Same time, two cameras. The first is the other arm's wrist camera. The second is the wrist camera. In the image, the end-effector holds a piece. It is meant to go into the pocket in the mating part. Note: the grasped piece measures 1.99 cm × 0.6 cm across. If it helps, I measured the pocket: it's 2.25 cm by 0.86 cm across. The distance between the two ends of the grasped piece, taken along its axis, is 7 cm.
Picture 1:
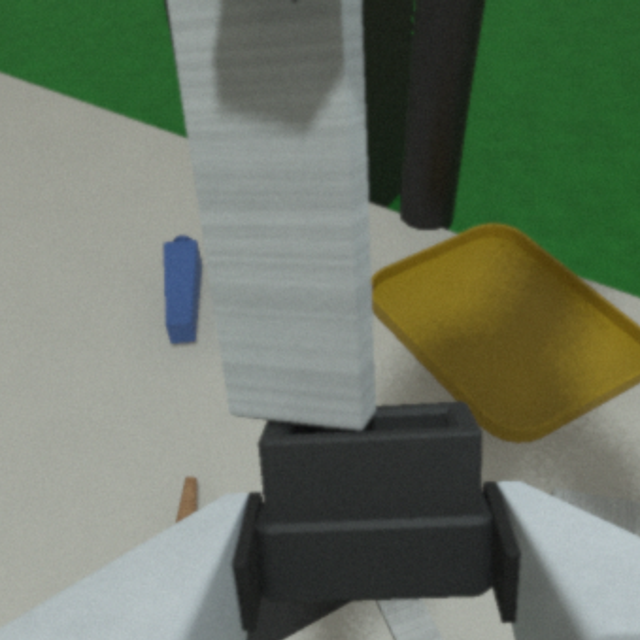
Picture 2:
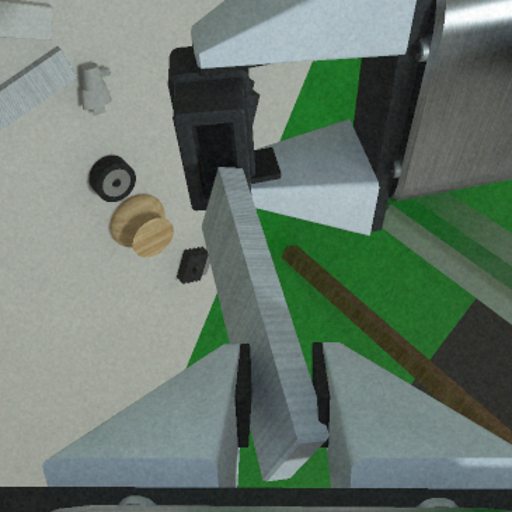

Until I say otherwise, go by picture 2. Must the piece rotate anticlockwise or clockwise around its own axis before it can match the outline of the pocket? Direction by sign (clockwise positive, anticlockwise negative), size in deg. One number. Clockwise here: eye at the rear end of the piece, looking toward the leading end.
-20
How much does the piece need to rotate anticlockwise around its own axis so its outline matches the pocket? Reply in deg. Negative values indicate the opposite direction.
+20
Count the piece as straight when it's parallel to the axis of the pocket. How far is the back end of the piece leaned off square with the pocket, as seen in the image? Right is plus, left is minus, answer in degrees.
10°
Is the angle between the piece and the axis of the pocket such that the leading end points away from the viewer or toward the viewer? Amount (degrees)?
Away, 1 deg
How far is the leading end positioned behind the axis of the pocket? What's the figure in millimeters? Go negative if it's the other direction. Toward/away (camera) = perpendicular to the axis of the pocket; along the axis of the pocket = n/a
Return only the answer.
+9.2
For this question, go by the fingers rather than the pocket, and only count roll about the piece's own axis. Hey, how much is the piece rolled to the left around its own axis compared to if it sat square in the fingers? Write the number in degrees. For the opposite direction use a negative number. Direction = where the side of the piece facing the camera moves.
-20
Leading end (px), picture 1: [302, 415]
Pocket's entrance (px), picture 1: [368, 420]
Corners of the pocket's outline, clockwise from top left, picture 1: [291, 415], [444, 408], [452, 425], [285, 433]
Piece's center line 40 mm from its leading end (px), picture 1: [272, 99]
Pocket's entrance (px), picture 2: [215, 166]
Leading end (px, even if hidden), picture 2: [220, 197]
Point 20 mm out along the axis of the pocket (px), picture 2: [217, 229]
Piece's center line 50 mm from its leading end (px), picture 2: [268, 369]
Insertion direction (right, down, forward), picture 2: [-0.03, -0.85, 0.53]
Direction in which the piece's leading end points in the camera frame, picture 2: [-0.21, -0.82, 0.53]
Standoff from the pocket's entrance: 1.1 mm
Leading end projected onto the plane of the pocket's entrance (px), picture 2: [220, 194]
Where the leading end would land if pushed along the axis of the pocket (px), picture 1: [302, 423]
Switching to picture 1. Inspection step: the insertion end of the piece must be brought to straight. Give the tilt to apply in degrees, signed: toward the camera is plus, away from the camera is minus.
10°
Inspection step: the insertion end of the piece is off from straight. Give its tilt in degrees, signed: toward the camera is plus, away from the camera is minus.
-10°
